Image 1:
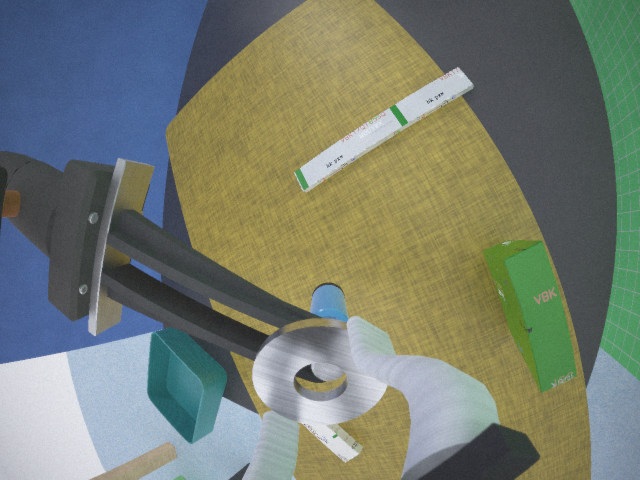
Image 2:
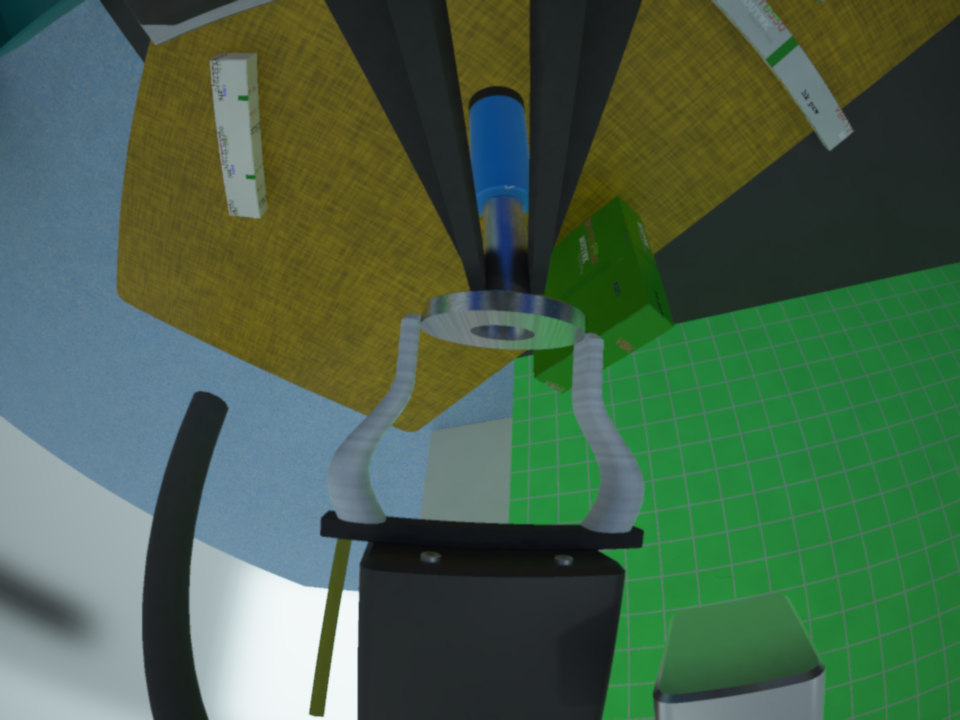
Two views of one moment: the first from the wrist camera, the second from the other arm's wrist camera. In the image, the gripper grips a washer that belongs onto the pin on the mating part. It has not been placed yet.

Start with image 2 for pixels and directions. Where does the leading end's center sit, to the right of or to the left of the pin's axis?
Left
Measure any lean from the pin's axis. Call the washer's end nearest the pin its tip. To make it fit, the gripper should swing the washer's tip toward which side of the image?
Left
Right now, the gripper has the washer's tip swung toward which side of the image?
Right
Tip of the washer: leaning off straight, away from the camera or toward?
Toward
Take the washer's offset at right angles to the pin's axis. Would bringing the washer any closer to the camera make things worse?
Yes
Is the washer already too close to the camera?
Yes
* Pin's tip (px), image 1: [329, 368]
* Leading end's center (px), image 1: [320, 373]
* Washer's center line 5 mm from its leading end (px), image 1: [320, 382]
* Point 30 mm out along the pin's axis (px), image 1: [330, 421]
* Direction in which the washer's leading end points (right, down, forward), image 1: [0.00, -0.24, 0.97]
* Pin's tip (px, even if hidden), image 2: [508, 308]
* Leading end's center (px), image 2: [503, 315]
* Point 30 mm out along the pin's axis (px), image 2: [513, 407]
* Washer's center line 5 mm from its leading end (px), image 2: [502, 332]
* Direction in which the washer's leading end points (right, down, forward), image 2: [0.07, -0.99, 0.16]
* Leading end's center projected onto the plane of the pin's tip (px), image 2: [503, 305]
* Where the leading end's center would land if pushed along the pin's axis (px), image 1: [320, 369]
